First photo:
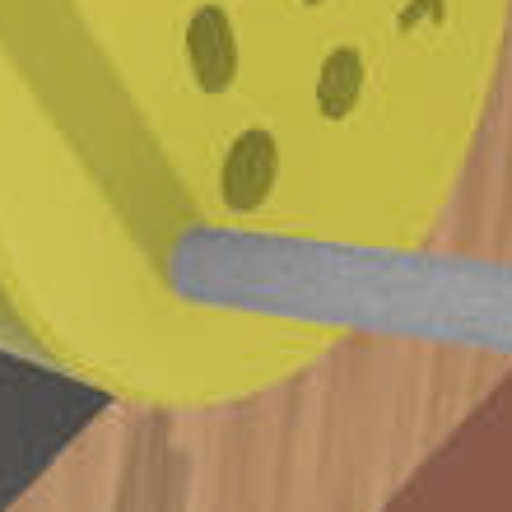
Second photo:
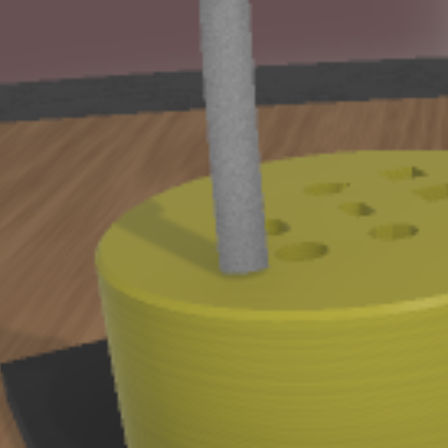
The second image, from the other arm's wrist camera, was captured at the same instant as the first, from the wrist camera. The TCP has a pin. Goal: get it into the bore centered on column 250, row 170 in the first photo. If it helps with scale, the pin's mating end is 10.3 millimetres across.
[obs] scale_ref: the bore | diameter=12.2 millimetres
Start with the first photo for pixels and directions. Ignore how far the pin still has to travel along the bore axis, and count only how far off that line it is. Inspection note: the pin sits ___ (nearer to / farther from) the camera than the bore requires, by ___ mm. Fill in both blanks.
Nearer to, 6 mm
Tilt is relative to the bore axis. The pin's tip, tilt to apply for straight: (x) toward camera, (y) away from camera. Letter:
x
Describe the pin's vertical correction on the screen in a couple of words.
Move it up
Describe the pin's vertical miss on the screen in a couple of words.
Too far down
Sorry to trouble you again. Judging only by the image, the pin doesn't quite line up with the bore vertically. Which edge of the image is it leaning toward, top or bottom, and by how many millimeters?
Bottom, 14 mm
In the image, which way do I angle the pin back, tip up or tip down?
Tip up
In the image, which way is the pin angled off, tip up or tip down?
Tip down
